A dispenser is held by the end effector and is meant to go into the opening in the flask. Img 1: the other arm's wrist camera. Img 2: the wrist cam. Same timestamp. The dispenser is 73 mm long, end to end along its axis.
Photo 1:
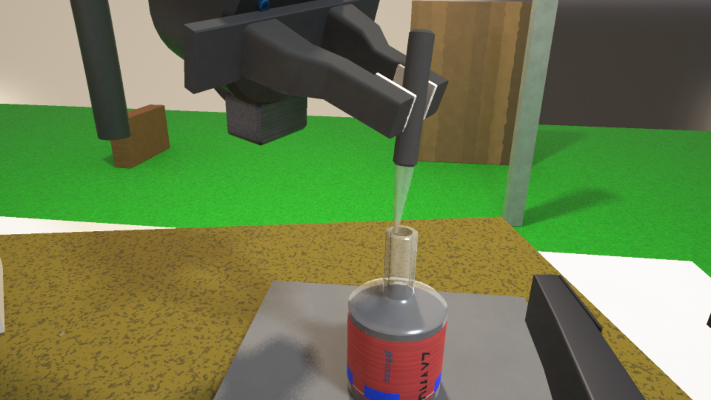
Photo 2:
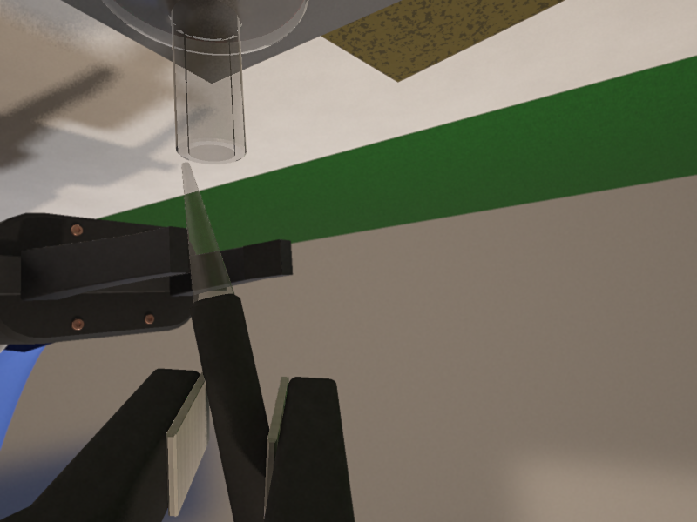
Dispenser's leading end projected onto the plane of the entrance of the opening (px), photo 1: [395, 236]
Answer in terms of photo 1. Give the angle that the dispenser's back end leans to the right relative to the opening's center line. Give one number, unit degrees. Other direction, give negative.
4
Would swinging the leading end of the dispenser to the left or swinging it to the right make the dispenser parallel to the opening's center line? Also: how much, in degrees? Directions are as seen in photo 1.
Right, 4 degrees
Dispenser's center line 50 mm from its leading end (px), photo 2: [243, 431]
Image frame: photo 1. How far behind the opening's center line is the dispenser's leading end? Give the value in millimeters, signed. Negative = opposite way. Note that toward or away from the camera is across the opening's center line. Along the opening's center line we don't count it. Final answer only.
-5
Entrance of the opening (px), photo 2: [212, 153]
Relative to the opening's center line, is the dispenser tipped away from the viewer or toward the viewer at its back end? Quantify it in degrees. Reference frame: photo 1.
Away, 9 degrees
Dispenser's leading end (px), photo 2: [185, 163]
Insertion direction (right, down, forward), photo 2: [-0.08, -0.99, 0.11]
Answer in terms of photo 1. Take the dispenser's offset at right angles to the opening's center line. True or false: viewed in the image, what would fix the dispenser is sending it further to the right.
True
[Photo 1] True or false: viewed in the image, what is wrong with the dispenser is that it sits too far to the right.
False
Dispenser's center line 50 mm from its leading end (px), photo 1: [413, 98]
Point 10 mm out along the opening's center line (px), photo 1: [403, 207]
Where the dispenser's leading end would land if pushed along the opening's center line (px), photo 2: [185, 155]
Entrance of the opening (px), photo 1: [401, 231]
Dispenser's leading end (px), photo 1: [395, 232]
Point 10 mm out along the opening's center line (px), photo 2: [214, 205]
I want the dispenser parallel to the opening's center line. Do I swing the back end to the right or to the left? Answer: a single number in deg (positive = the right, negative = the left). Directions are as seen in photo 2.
-9
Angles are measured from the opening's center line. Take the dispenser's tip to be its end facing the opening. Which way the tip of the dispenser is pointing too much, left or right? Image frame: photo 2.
It points too much to the left.
